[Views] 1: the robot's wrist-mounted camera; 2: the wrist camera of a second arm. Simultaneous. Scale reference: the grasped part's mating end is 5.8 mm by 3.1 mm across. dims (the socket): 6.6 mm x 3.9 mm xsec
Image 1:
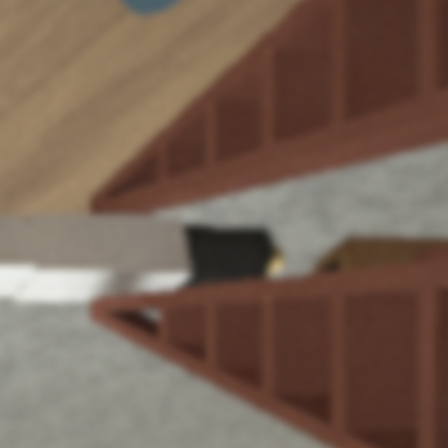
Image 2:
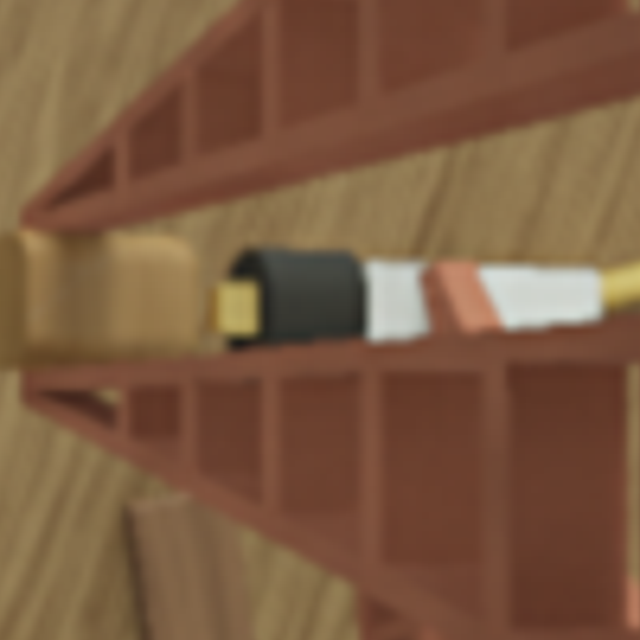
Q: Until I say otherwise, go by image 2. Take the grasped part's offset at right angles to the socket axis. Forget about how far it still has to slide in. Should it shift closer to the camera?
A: Yes
